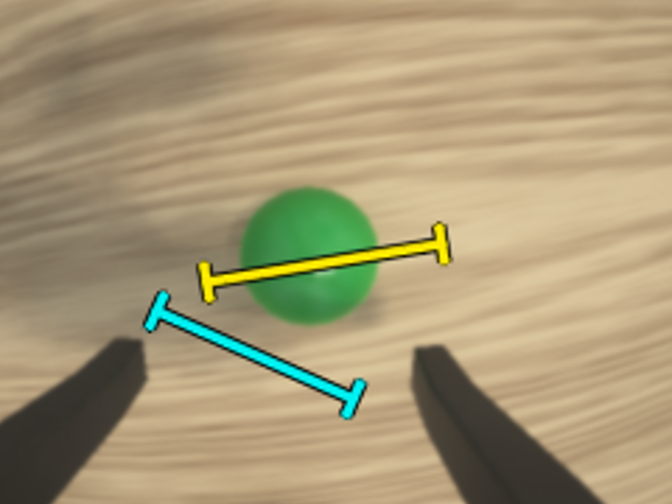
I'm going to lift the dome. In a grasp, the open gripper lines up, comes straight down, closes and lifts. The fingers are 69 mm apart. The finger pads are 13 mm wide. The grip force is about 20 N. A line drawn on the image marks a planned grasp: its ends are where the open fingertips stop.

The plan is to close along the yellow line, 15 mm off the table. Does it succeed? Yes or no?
No
